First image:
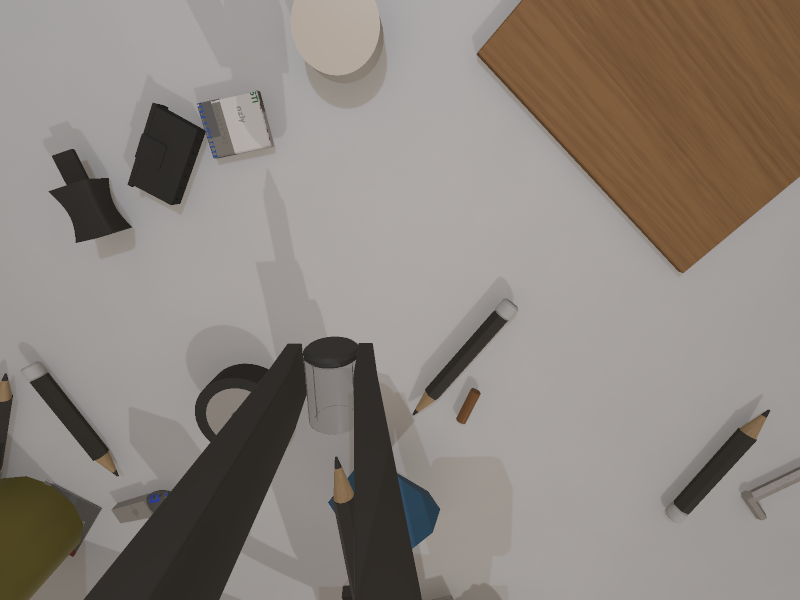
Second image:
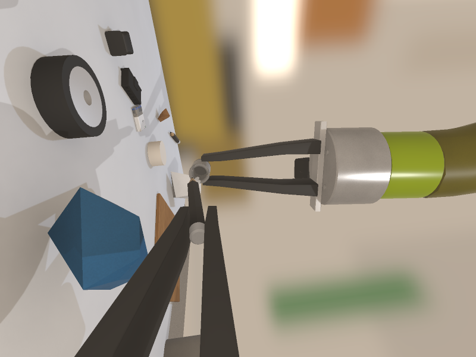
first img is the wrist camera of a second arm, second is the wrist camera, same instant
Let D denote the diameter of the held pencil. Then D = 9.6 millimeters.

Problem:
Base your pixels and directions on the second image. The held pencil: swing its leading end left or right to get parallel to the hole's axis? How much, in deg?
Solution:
right, 8°

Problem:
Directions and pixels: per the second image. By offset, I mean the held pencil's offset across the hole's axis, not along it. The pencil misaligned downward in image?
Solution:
No

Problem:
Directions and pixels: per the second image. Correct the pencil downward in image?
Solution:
Yes

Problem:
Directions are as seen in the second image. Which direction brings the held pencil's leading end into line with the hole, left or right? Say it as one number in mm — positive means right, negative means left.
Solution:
4

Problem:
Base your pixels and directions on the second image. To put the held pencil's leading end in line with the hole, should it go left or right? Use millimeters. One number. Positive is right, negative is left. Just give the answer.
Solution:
4

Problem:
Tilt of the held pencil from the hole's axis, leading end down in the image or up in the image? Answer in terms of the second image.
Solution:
up

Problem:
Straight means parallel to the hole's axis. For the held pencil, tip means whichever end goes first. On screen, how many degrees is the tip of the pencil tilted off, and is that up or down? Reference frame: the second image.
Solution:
8°, up
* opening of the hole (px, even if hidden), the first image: (336, 418)
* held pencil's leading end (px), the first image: (336, 457)
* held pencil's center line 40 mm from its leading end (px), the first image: (353, 544)
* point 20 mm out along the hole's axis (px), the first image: (338, 462)
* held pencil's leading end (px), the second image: (192, 177)
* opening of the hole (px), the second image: (199, 173)
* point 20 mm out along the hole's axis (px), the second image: (197, 179)
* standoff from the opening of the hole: 21 mm
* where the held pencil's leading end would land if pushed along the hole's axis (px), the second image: (194, 172)
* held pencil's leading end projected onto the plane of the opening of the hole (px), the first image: (333, 411)

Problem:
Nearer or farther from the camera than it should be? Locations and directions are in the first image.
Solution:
farther

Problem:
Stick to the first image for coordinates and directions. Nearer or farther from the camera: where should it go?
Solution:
nearer
